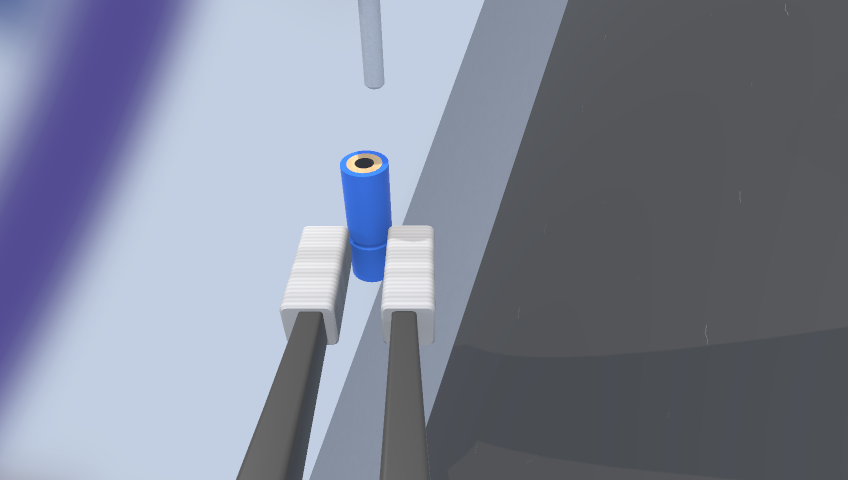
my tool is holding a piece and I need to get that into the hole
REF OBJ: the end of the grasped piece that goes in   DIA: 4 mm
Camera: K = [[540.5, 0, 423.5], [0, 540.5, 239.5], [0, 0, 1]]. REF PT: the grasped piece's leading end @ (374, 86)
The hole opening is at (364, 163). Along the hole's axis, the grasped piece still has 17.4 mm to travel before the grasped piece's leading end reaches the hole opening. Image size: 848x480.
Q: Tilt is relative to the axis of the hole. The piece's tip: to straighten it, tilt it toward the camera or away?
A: Away, by 2.5°.
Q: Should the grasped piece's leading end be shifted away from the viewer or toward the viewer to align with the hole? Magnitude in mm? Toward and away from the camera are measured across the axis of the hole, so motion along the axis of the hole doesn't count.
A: Toward, 0.4 mm
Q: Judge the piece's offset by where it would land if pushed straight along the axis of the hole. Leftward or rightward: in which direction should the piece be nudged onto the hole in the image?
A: Leftward
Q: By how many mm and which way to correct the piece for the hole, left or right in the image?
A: 3.4 mm left
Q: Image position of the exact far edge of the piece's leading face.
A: (374, 83)
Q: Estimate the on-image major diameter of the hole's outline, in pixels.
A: 20 px
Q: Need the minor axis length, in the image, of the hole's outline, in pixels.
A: 11 px
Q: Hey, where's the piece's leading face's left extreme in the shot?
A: (367, 86)
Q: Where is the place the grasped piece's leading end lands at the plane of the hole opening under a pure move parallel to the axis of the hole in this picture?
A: (379, 161)
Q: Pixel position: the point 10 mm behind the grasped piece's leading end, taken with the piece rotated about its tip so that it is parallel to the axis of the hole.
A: (371, 35)
